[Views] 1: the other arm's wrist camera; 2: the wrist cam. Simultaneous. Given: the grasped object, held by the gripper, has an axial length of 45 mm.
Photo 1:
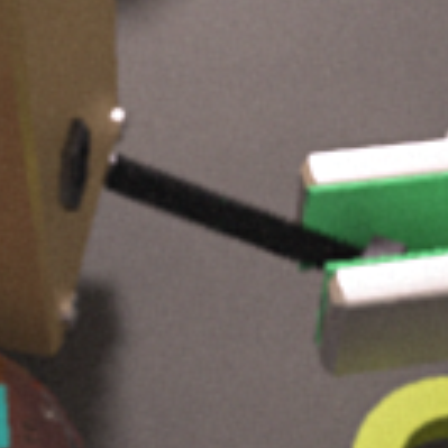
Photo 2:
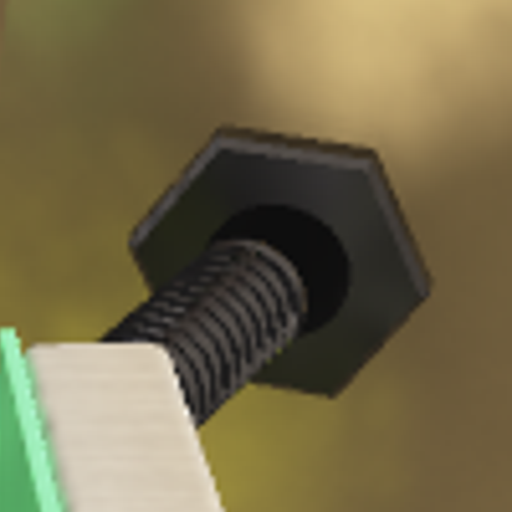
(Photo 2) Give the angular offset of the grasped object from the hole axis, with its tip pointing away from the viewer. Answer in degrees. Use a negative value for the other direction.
-3
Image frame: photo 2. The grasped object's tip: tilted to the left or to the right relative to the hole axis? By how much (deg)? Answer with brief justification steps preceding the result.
Tip at (250, 294)
10 mm back along its center line: (161, 372)
If it were straight, that would be at (224, 383)
The difference has a component of 64.0 px to the left
At about 22.88 px/mm, that's 64.0 / 22.88 = 2.8 mm
Its rear end leans asin(2.8 / 10) = 16° that way, so its tip points to the right
Final answer: 16° right
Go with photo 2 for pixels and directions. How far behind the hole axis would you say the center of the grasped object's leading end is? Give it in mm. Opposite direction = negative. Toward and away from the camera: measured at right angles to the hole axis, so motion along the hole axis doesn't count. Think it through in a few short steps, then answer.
Photo 2: tip at (250, 294), hole at (276, 272)
Photo 1: tip at (111, 171), hole at (81, 166)
Let g be the gap along the axis, d the offset away from photo 2's camera, and s the offset to the right in photo 2
s ≈ -0.9 mm
In photo 2 it looks 1.3 mm out along the axis: 0.4 g + 0.92 d + 0.01 s = 1.3
In photo 1 it looks 4.4 mm out along the axis: 0.98 g + 0.12 d + 0.14 s = 4.4
Solving: g = 4.7 mm, d = -0.6 mm
Final answer: -0.6
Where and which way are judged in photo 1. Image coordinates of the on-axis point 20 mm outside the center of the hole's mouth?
(215, 183)
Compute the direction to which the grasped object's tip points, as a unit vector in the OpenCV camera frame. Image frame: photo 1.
[-0.93, -0.33, 0.19]
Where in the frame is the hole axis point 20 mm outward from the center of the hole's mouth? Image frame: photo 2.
(226, 453)
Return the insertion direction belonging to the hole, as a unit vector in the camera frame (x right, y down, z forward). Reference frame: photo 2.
[0.28, -0.35, 0.89]
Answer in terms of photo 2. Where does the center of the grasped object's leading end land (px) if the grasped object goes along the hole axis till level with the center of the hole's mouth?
(261, 256)
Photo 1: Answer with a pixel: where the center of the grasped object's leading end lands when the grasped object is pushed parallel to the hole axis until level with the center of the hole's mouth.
(80, 167)
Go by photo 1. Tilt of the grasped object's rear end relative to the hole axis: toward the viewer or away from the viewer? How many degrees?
10° toward
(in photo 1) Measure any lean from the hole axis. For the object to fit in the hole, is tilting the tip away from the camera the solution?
No
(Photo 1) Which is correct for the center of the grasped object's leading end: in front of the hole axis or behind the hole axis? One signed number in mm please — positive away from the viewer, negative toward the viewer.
-1.0
